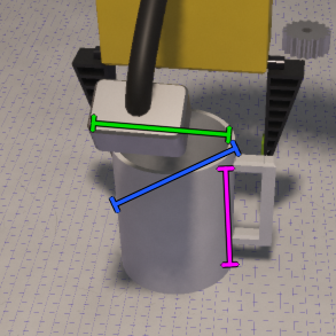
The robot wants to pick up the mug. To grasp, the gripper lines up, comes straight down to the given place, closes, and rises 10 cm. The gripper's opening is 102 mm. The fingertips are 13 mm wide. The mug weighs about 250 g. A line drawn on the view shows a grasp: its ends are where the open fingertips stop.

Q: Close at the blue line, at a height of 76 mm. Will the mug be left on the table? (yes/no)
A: no
